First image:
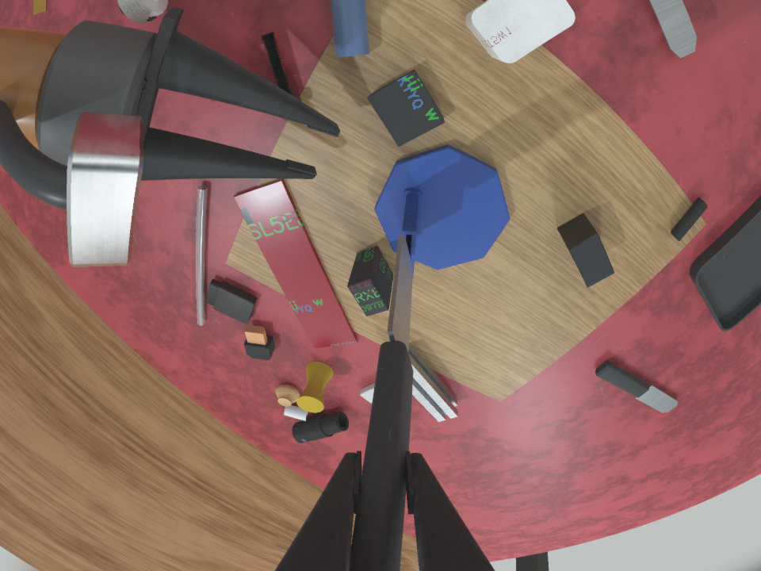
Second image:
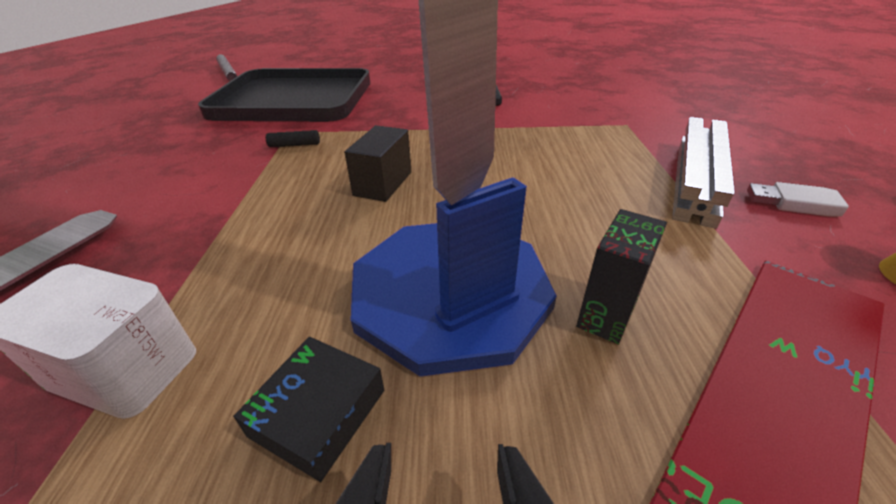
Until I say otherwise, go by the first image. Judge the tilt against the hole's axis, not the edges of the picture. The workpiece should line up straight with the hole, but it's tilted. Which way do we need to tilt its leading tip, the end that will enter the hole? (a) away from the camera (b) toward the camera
b

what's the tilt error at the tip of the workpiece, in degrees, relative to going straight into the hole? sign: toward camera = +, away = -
-2°

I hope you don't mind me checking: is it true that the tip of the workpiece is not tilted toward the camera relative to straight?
Yes

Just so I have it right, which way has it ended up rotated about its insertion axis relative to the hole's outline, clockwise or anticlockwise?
Anticlockwise

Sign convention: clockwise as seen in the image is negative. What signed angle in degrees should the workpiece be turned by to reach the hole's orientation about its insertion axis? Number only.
-15

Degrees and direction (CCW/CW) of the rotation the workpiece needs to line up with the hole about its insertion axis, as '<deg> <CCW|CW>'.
15 CW

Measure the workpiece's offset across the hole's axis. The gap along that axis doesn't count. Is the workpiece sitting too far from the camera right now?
No

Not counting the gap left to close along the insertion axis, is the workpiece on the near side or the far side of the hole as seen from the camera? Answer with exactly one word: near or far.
near

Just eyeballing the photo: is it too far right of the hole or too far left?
It's too far left.

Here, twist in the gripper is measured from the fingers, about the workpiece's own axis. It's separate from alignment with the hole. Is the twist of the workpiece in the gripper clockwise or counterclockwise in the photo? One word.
counterclockwise

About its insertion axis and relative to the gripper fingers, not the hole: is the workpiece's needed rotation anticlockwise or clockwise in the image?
clockwise
